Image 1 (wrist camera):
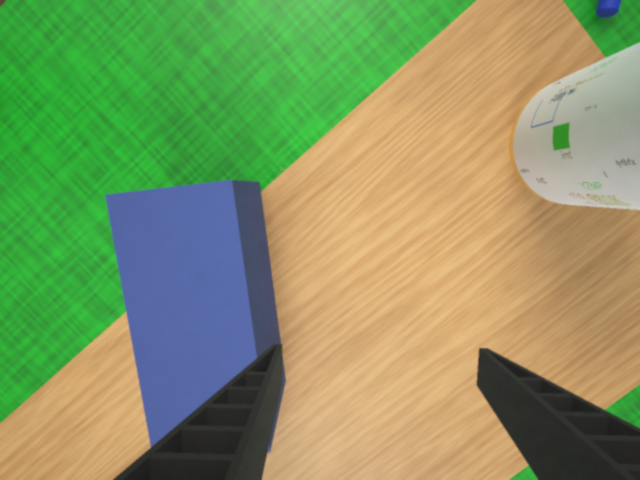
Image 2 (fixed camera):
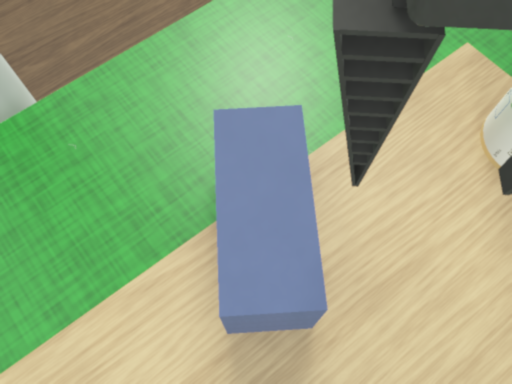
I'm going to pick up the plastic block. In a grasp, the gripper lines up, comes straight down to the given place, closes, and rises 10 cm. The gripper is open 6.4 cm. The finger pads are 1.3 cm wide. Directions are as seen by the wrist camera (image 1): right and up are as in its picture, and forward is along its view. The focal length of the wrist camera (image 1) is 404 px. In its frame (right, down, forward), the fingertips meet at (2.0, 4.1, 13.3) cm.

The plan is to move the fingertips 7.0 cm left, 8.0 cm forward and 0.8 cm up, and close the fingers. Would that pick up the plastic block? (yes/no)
yes

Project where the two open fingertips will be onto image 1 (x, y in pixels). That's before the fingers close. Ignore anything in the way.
(163, 302) and (284, 304)

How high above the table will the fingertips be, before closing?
1.9 cm

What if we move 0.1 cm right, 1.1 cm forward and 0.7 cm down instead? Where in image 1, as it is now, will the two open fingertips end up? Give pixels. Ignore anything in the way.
(287, 371) and (466, 375)
